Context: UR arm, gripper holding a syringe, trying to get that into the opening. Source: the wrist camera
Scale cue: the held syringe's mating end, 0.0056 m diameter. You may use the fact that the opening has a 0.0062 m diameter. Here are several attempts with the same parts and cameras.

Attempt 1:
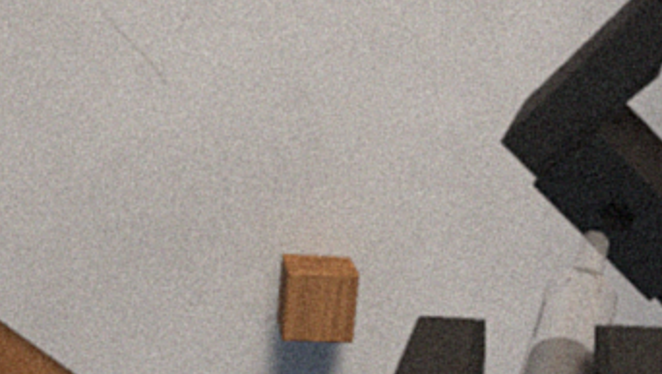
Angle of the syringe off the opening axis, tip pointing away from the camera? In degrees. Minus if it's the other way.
2
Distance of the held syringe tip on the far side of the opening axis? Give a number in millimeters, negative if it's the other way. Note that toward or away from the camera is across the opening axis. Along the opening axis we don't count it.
-0.4
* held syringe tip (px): (594, 242)
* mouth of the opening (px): (617, 216)
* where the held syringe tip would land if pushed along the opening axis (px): (608, 211)

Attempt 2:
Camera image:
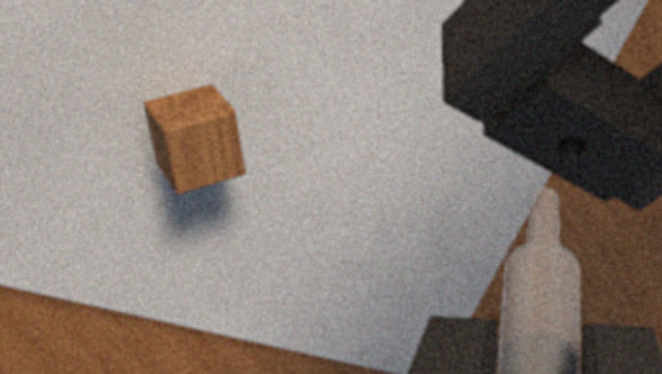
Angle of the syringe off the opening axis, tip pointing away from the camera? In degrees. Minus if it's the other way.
12
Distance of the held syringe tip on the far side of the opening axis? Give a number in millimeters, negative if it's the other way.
-6.9
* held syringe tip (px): (544, 197)
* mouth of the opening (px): (571, 147)
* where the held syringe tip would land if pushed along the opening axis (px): (542, 124)

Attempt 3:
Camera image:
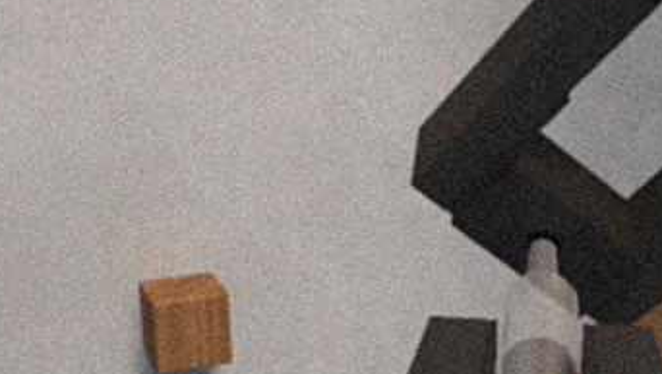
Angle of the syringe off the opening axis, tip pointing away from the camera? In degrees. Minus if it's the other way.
9
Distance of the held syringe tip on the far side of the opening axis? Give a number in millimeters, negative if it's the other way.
-0.1
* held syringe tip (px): (542, 251)
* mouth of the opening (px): (541, 244)
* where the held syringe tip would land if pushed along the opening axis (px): (542, 243)

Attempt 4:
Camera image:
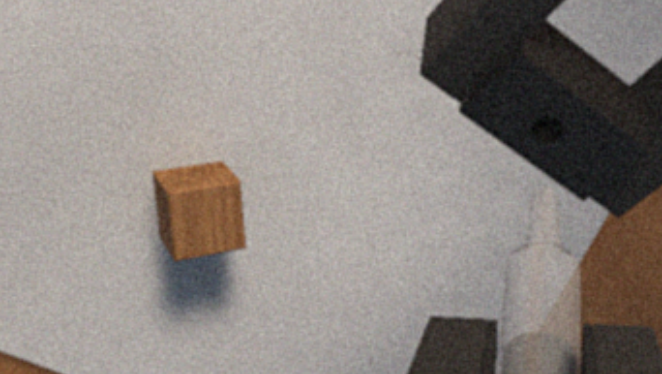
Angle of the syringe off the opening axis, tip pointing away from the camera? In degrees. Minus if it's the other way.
0
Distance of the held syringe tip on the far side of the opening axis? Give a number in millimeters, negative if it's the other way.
0.0
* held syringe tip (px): (544, 197)
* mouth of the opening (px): (547, 130)
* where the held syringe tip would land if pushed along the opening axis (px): (547, 130)

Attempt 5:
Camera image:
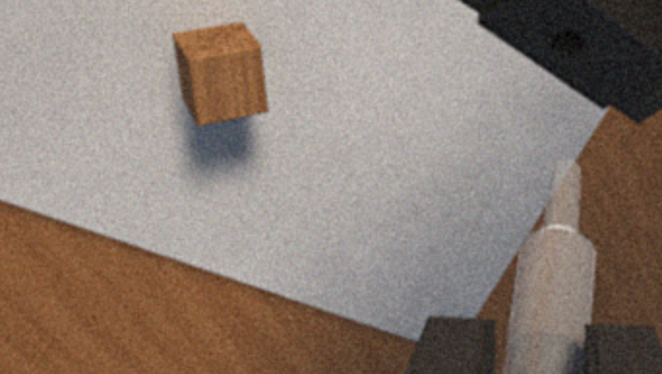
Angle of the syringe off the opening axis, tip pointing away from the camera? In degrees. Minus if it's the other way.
1
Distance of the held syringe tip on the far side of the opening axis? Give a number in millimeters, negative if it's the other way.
3.0
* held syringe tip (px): (566, 168)
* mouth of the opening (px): (567, 42)
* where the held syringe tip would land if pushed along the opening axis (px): (573, 54)

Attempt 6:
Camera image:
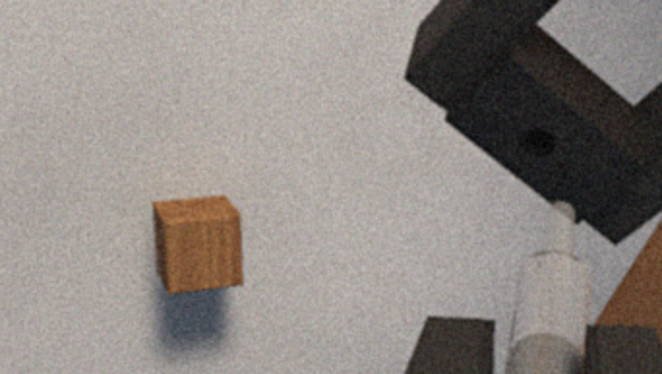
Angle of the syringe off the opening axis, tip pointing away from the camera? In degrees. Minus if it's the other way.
0
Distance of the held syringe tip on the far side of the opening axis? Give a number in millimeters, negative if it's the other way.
9.7
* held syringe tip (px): (560, 212)
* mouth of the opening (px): (538, 143)
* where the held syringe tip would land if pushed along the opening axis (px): (562, 192)

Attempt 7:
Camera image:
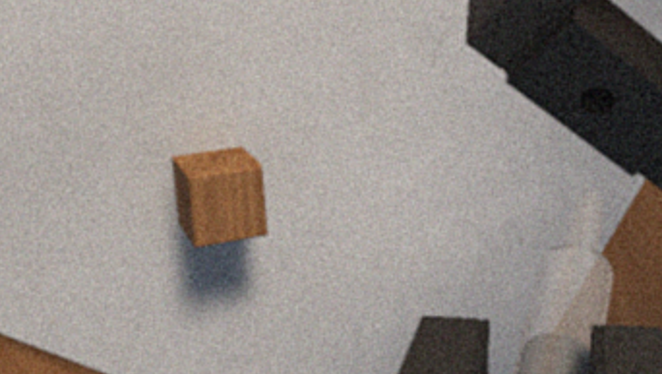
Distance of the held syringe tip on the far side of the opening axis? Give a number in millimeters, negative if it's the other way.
7.8
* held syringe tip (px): (589, 201)
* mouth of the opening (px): (597, 101)
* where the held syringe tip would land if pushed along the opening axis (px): (589, 136)
